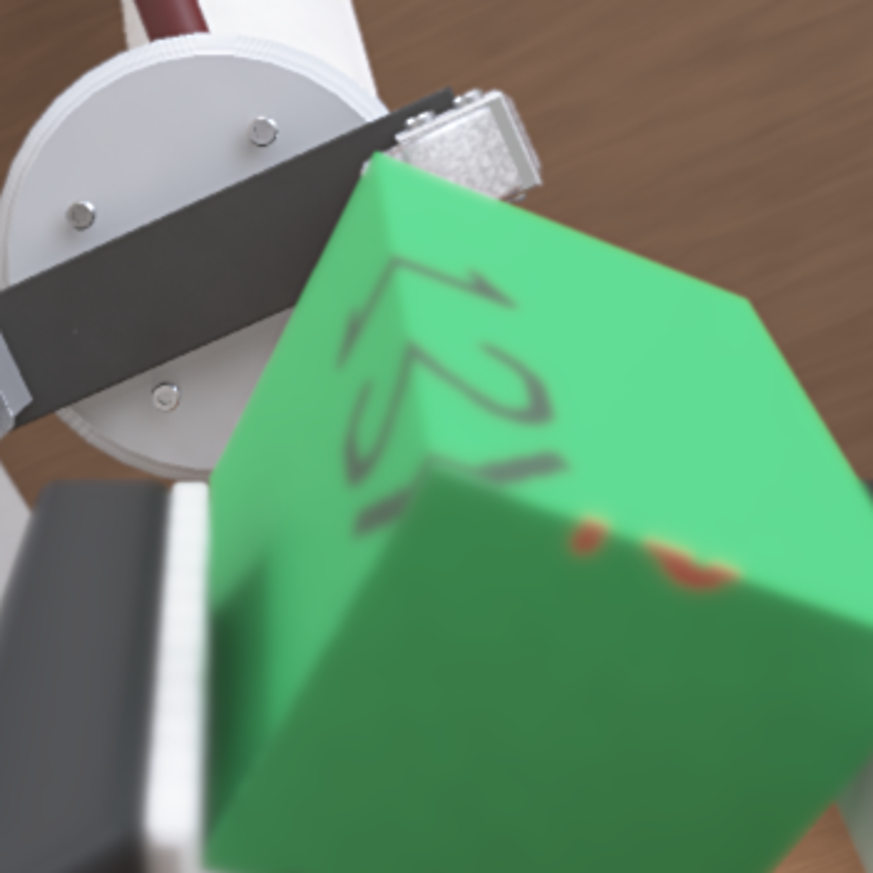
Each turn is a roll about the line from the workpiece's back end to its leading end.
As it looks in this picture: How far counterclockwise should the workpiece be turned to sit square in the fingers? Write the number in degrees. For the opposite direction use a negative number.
23

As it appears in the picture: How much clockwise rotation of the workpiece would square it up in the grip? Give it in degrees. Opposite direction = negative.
-23

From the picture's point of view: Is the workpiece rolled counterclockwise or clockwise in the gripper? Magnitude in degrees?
clockwise, 23 deg

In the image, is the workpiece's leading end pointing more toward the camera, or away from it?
away
